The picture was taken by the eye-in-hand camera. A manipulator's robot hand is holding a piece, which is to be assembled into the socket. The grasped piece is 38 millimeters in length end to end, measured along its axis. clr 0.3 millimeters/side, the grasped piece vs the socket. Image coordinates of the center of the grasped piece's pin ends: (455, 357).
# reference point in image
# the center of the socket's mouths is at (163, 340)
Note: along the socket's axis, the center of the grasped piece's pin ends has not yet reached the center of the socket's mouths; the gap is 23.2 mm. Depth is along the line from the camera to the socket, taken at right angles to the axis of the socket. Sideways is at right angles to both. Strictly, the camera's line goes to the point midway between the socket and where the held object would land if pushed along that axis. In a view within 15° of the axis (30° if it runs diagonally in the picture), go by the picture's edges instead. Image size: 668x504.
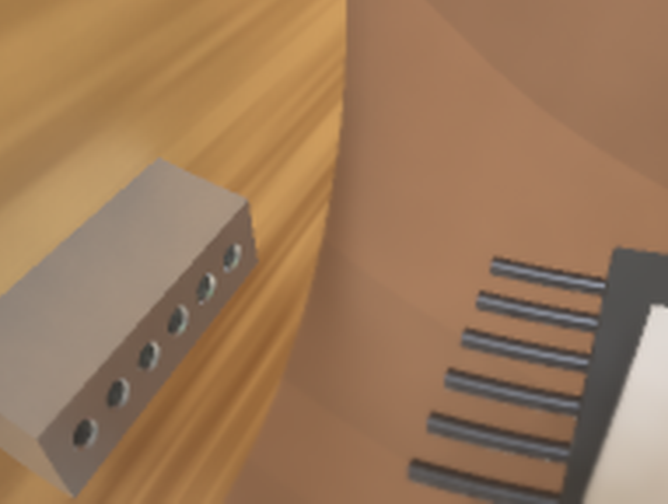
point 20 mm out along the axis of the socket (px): (386, 434)
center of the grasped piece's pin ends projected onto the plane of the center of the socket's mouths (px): (210, 266)

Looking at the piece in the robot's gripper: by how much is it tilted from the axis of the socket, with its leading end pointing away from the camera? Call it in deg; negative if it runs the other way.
2

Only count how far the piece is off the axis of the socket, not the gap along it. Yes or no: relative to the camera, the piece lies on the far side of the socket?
Yes

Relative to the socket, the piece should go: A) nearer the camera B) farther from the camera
A

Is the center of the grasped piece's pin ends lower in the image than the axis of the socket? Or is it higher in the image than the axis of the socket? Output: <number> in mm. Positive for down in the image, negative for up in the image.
-8.6

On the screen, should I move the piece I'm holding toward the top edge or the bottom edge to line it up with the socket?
bottom
